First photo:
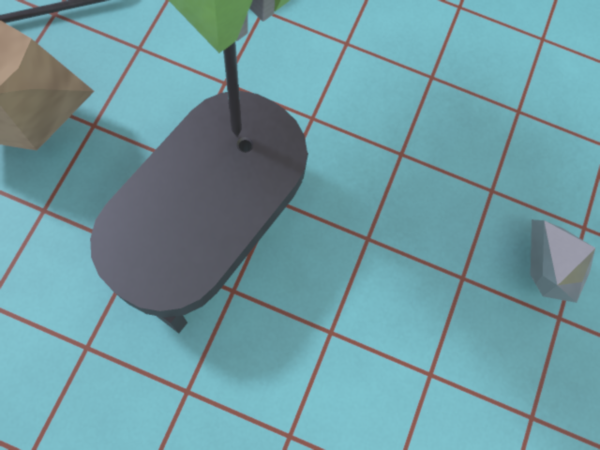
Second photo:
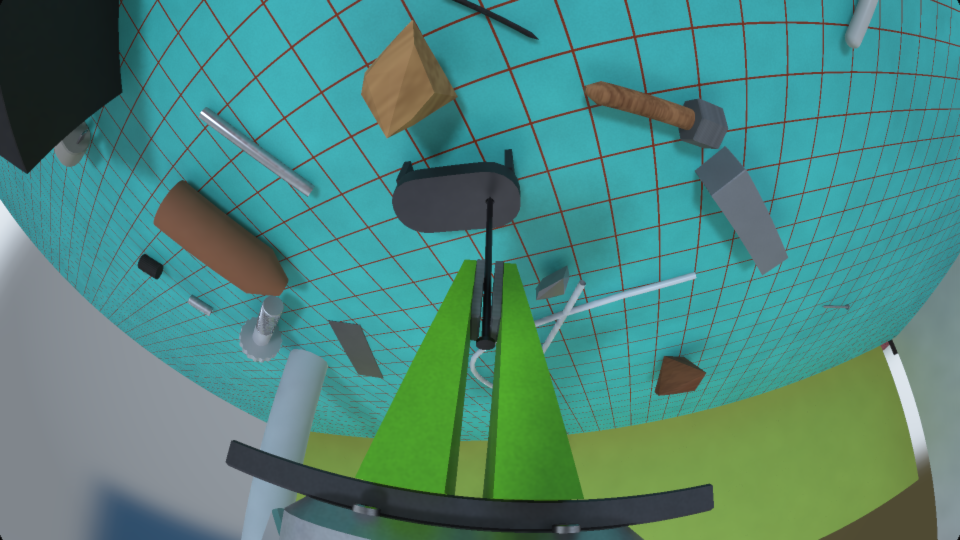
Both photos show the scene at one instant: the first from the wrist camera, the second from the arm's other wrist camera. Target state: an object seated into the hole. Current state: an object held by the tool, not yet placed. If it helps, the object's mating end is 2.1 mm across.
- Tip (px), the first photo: [237, 136]
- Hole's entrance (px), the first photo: [245, 144]
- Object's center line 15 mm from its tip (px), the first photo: [233, 95]
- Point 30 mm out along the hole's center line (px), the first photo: [242, 62]
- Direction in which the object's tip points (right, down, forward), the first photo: [-0.05, 0.36, 0.93]
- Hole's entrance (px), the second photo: [489, 201]
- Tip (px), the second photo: [490, 196]
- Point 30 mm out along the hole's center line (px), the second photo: [485, 260]
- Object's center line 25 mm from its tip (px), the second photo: [488, 241]
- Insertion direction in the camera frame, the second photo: [0.06, -0.75, 0.66]
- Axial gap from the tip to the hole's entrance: 0 mm
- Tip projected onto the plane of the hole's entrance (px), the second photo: [490, 196]
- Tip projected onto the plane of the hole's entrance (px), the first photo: [237, 136]

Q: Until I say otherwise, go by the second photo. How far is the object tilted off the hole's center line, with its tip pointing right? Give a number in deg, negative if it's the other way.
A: -1

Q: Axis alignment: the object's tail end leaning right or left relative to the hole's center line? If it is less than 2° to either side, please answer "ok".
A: ok

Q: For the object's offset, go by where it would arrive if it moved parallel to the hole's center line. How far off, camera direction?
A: 2 mm too close to the camera.

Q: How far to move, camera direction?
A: 2 mm away from the camera.

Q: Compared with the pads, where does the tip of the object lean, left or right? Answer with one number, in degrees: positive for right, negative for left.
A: -2

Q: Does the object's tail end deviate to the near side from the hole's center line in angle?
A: Yes

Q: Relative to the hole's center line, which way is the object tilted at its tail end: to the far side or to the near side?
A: Near side
